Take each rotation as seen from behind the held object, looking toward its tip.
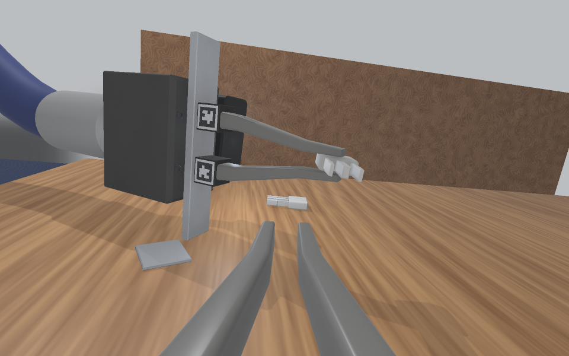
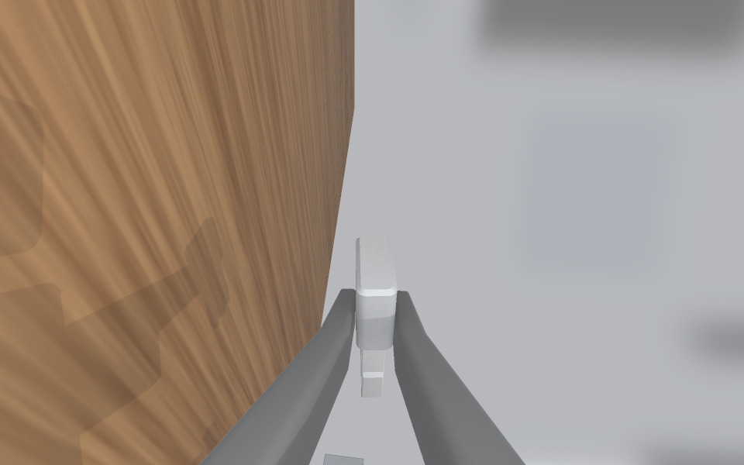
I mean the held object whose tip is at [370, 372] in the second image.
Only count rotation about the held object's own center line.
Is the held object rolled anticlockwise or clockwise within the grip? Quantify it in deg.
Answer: Anticlockwise, 4°
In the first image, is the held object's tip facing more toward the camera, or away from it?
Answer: Toward
